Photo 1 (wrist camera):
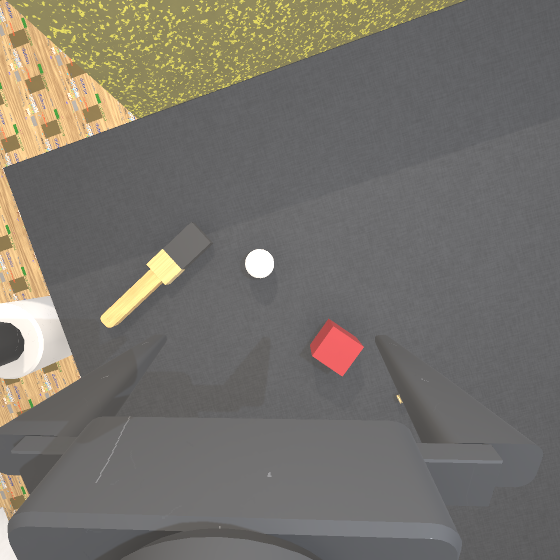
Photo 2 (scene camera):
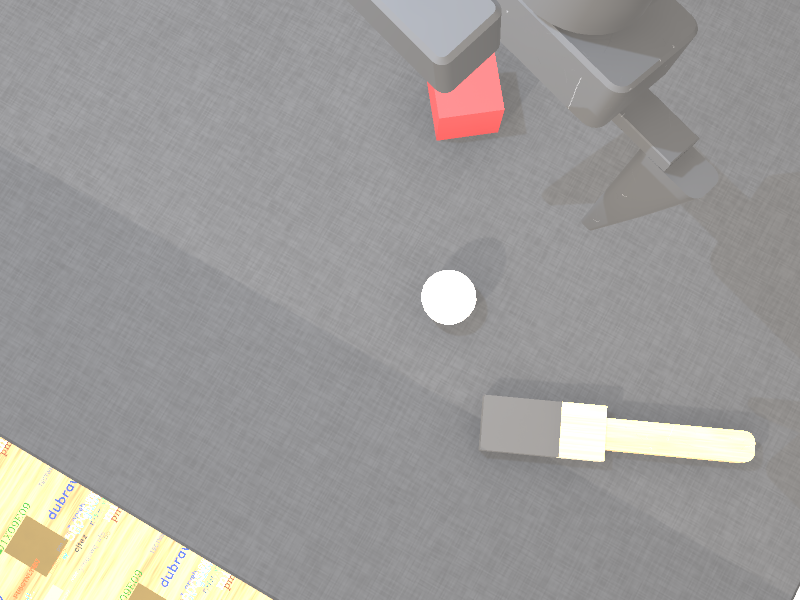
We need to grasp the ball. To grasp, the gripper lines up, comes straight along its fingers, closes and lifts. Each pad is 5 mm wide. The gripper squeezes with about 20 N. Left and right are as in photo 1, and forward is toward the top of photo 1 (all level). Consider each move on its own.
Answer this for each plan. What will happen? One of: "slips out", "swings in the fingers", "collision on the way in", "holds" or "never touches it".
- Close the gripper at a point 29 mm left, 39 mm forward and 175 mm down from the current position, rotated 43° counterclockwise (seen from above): holds
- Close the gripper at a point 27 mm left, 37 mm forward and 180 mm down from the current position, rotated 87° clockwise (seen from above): holds
